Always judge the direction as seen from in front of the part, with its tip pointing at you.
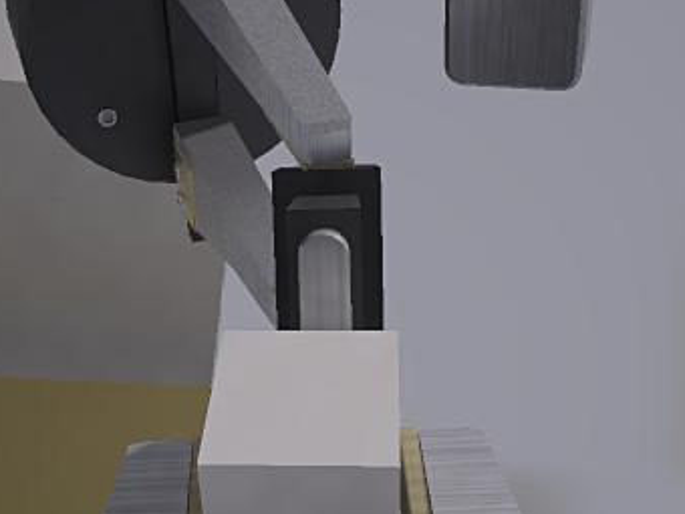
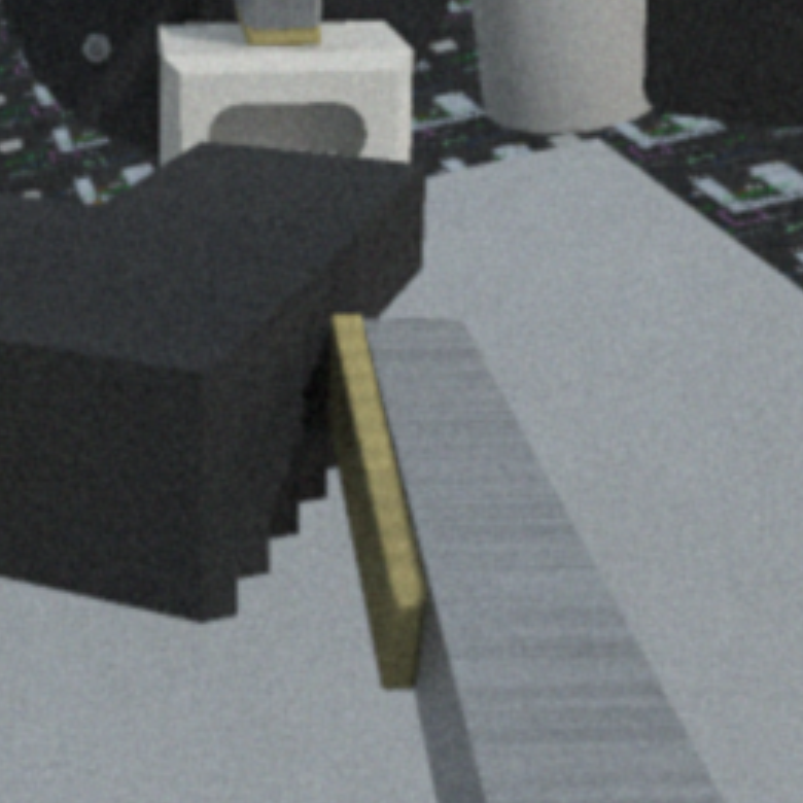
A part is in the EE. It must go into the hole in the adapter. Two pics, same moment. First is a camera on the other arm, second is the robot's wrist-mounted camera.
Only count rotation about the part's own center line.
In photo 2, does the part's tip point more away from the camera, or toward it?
away

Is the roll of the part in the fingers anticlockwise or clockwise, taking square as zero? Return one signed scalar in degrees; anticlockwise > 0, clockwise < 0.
0.5
